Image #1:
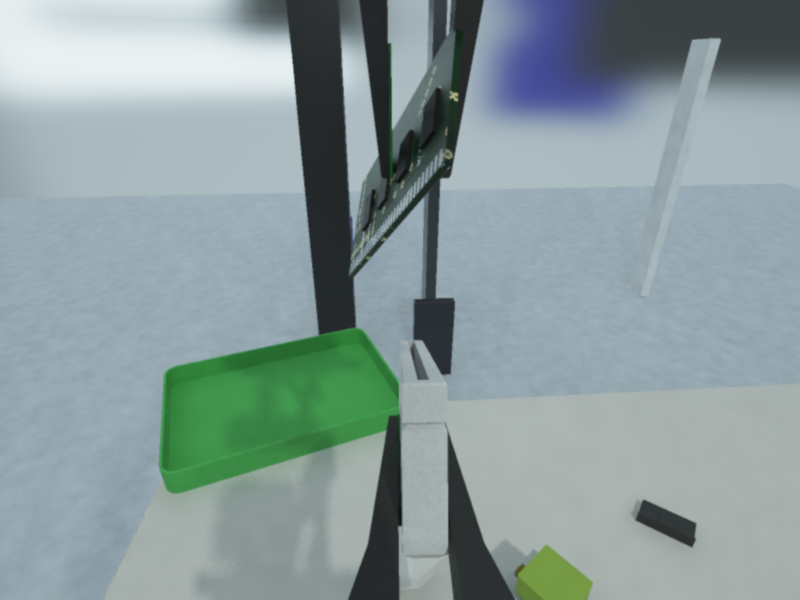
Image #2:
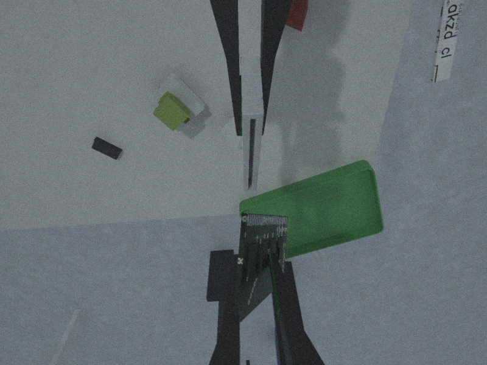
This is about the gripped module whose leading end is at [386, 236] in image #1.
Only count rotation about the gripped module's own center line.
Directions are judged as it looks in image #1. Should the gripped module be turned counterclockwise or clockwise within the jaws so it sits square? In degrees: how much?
21 degrees counterclockwise
